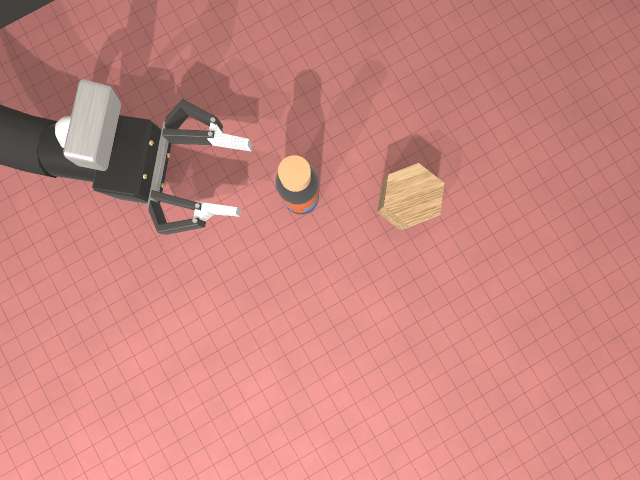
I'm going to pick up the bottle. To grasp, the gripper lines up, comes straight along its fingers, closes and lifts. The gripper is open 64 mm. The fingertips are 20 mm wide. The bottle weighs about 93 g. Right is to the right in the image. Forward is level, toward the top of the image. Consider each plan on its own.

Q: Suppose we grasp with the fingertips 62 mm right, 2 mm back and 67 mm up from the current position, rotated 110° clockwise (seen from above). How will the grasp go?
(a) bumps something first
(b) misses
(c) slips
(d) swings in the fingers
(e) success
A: c

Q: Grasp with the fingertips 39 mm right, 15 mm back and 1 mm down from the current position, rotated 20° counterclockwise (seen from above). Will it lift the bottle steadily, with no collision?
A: No.

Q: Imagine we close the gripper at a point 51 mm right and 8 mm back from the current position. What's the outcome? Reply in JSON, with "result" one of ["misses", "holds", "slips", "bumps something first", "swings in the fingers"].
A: {"result": "holds"}

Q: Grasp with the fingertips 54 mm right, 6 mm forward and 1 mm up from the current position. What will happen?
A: A finger hits the bottle on the way in.

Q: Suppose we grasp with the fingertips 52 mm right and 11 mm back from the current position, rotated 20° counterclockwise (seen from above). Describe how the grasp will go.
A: It's held firmly, and lifts cleanly.

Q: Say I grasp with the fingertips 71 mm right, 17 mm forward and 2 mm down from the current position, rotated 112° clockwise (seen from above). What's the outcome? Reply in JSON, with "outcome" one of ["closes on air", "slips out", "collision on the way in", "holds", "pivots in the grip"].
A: {"outcome": "closes on air"}

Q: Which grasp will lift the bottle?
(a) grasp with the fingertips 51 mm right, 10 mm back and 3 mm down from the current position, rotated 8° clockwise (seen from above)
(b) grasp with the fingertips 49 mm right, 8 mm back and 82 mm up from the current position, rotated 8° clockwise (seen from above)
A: (a)
